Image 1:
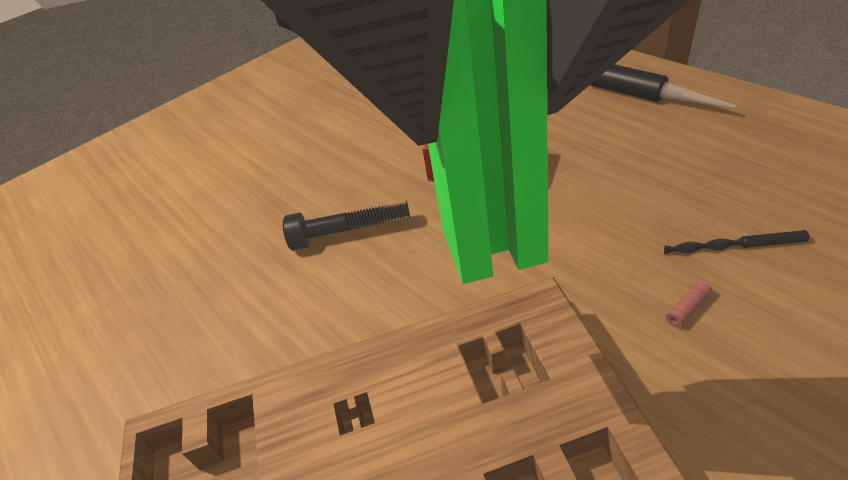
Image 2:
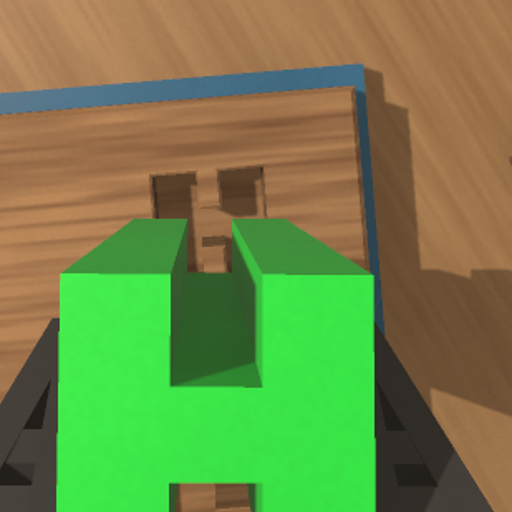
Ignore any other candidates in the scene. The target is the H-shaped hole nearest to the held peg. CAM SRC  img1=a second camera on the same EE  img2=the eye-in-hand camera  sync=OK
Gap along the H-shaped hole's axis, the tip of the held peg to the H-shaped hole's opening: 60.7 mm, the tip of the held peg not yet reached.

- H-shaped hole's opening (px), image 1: (502, 360)
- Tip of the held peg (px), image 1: (492, 245)
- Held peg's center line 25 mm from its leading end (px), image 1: (485, 169)
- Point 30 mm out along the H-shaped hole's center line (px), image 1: (499, 309)
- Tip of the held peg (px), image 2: (209, 295)
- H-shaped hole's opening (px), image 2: (212, 227)
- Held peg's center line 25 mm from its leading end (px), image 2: (210, 324)
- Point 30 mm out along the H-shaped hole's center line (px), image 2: (213, 252)
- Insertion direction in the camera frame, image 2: [0.00, -0.01, 1.00]
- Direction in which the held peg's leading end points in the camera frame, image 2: [0.00, 0.07, 1.00]
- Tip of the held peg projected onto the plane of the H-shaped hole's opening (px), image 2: (207, 232)
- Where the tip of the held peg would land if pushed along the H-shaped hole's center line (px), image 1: (500, 363)

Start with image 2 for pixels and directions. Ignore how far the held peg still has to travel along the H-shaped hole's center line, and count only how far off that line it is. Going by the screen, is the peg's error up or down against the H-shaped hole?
The error is down on the screen.

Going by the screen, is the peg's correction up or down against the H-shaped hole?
The correction is up on the screen.

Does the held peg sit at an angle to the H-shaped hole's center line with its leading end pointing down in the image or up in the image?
Down

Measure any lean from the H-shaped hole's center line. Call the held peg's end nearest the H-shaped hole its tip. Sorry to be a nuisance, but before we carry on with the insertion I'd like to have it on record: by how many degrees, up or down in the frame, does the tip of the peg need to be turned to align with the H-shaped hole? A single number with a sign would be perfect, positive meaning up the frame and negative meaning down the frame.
+4.8°

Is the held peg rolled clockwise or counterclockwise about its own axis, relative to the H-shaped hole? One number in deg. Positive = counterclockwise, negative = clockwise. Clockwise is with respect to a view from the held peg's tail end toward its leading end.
-5.0

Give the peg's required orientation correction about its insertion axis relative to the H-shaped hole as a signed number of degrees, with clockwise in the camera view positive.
-5.0°
